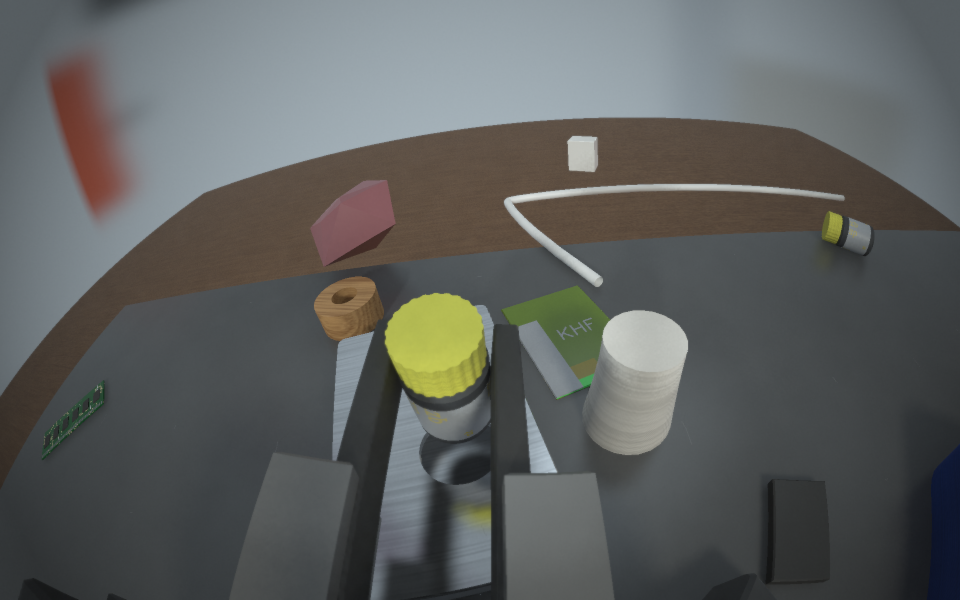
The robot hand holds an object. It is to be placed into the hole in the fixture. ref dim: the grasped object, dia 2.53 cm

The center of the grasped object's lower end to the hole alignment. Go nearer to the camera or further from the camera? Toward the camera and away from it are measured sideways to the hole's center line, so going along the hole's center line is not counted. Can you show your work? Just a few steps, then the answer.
Leading end at (456, 410), hole at (459, 447)
Gap along the axis ≈ 9.3 mm
Pushed straight in, it lands at (461, 426)
Its miss has a component of 20.4 px further from the camera
Scale that way ≈ 2.36 px/mm
Offset = 20.4 / 2.36 = 8.6 mm
Answer: nearer
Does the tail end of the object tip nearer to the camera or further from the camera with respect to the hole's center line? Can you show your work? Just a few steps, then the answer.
Leading end at (456, 410)
30 mm back along its center line: (442, 363)
If it were straight, that would be at (437, 348)
The difference has a component of 14.6 px nearer to the camera
At about 2.51 px/mm, that's 14.6 / 2.51 = 5.8 mm
Its tail end leans asin(5.8 / 30) = 11° that way, so its leading end points further from the camera
Answer: nearer
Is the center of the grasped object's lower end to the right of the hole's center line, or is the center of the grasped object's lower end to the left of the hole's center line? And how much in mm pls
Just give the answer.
2.9 mm right
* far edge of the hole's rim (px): (449, 416)
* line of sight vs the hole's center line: 32°
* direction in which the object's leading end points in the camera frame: [0.07, 0.67, 0.74]
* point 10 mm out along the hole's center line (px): (453, 432)
